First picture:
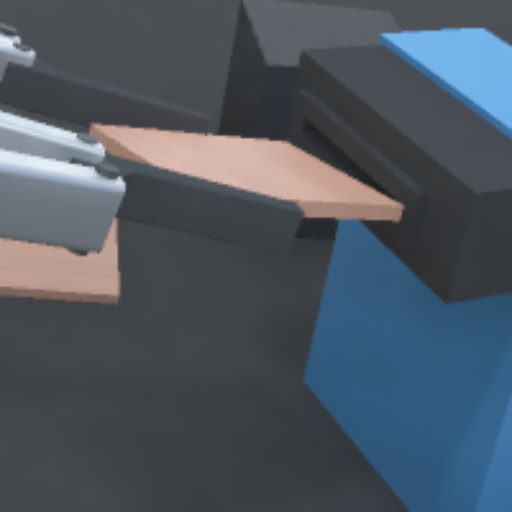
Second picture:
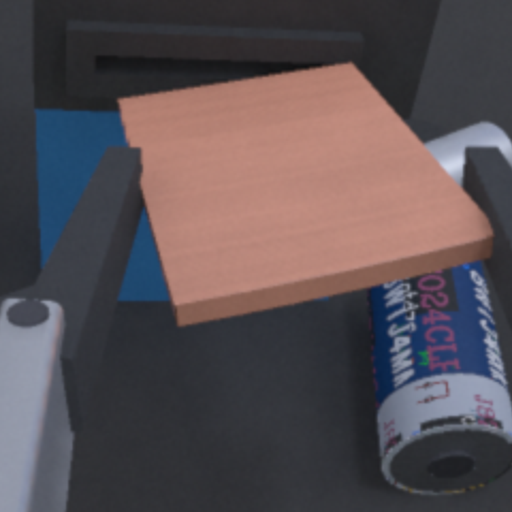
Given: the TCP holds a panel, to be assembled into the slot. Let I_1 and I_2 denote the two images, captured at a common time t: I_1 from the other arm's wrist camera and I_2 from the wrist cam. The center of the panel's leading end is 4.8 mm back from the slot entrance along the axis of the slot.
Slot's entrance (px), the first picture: [348, 165]
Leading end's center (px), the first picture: [340, 179]
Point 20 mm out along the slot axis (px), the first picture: [280, 173]
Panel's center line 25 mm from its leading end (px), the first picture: [265, 174]
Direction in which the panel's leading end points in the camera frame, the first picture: [0.79, 0.11, 0.60]
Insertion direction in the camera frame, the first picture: [0.90, -0.06, 0.44]
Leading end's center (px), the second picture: [238, 90]
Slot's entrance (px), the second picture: [214, 69]
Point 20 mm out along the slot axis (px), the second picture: [223, 137]
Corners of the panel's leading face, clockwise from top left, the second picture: [118, 99], [351, 62], [351, 80], [121, 117]
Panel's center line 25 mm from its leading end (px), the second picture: [272, 151]
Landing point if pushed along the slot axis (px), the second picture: [235, 74]
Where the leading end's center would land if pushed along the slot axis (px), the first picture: [356, 177]
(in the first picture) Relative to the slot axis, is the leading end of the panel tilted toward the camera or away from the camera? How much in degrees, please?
Away, 12°
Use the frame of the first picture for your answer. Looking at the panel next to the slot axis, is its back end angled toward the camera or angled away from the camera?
Toward
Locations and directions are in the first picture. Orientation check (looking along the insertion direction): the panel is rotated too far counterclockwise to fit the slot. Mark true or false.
True
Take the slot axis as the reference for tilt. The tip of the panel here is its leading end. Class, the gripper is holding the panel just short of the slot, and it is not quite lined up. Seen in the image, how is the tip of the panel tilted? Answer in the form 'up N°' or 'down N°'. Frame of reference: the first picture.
down 8°
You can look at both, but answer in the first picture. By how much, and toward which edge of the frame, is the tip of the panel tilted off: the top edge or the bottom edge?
8° toward the bottom edge
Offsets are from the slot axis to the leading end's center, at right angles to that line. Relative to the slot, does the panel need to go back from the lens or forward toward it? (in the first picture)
Back from the lens, 3 mm.
